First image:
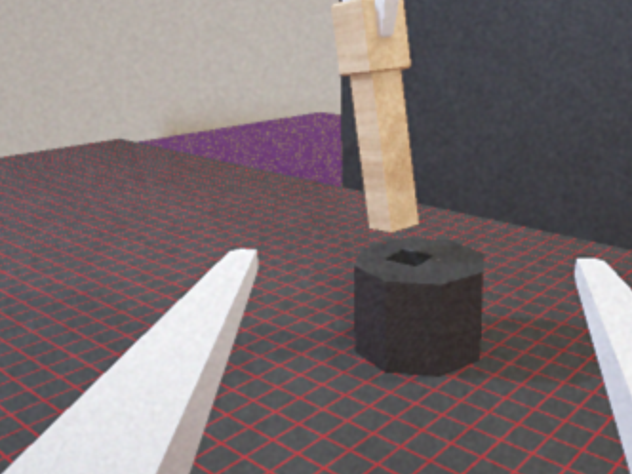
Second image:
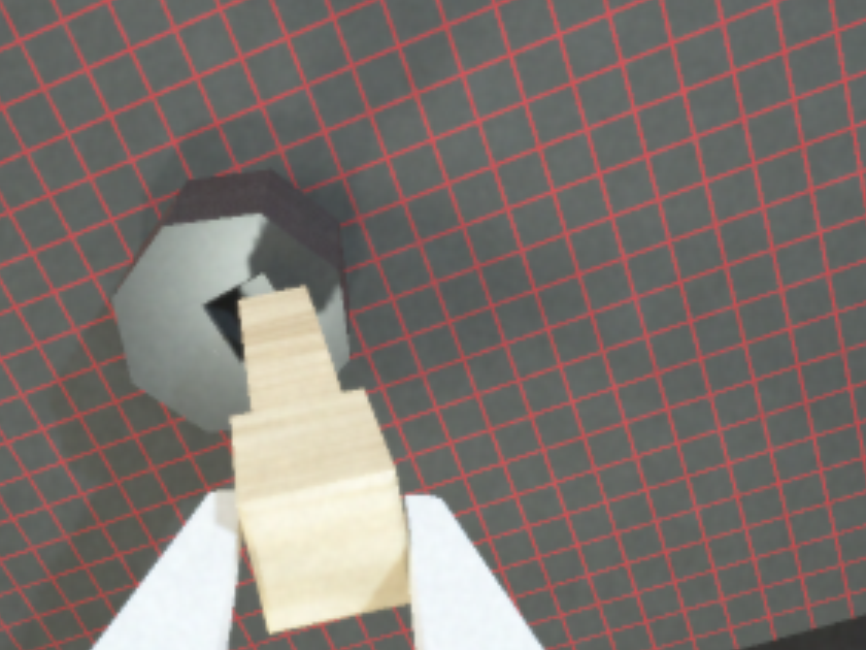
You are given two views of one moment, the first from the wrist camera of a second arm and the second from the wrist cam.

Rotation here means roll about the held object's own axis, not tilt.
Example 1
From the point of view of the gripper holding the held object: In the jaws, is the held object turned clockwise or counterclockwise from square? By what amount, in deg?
counterclockwise, 11.5 degrees
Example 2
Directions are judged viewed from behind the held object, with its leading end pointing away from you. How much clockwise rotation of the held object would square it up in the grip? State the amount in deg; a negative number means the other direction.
11.5
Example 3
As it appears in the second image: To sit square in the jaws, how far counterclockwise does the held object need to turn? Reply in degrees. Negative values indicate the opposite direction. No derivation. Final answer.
-11.5
